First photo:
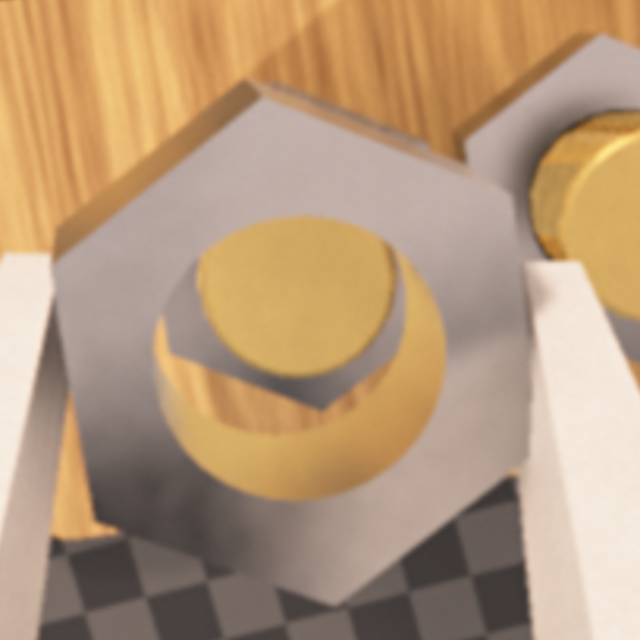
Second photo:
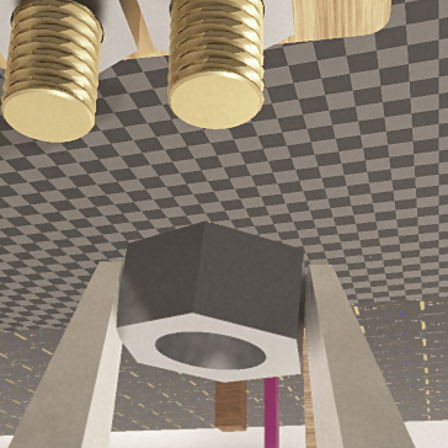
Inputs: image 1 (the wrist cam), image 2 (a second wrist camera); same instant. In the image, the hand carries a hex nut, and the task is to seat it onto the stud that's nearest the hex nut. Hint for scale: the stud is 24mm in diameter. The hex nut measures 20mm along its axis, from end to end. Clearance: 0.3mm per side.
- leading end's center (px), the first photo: (278, 310)
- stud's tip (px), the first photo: (297, 282)
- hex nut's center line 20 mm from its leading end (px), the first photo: (300, 359)
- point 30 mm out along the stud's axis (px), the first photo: (298, 327)
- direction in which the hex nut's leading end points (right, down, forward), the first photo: [-0.09, -0.23, 0.97]
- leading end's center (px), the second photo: (220, 268)
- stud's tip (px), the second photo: (215, 103)
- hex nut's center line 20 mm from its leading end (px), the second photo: (210, 350)
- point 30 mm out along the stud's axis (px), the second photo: (213, 213)
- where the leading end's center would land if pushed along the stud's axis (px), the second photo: (223, 112)
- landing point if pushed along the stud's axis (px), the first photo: (281, 251)
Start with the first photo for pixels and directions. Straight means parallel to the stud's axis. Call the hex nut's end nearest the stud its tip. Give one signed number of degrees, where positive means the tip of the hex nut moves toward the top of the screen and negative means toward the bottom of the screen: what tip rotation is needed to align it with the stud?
-3
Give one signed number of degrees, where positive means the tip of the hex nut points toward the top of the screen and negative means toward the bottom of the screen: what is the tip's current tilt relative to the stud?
3
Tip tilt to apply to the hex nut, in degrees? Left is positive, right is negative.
-6°
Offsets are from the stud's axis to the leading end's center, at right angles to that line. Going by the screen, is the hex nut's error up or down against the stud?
The error is up on the screen.
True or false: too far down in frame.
False
